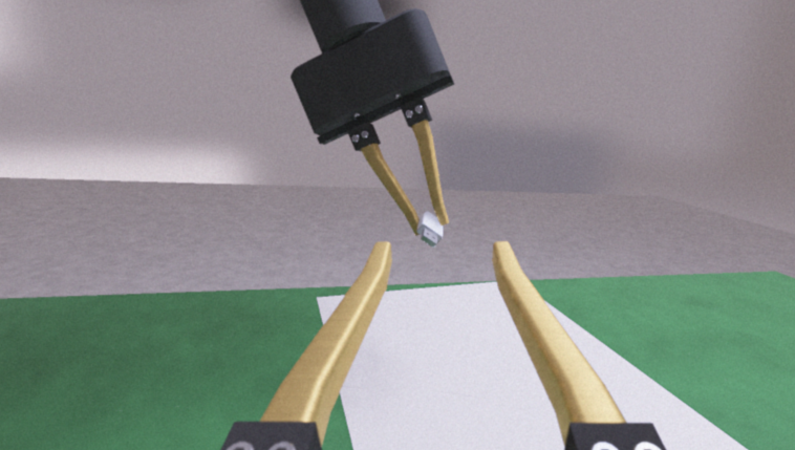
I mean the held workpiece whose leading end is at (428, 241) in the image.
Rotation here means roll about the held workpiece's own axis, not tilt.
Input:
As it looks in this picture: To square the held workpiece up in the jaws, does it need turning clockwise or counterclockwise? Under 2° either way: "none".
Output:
clockwise
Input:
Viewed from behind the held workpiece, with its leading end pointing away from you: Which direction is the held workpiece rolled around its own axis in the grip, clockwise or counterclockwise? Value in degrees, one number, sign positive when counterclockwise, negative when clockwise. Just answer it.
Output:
-29.0
